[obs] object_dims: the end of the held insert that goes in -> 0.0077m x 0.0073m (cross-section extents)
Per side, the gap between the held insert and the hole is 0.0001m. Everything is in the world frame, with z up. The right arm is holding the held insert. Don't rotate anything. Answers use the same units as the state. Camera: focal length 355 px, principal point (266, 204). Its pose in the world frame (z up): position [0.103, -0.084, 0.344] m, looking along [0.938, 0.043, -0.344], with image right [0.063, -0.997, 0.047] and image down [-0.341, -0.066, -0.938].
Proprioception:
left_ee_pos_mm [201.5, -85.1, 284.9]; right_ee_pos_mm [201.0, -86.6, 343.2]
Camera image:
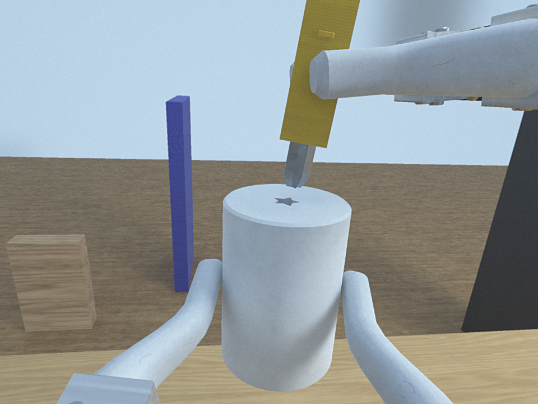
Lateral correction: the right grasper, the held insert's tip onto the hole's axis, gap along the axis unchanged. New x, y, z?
[200.9, -84.9, 343.2]
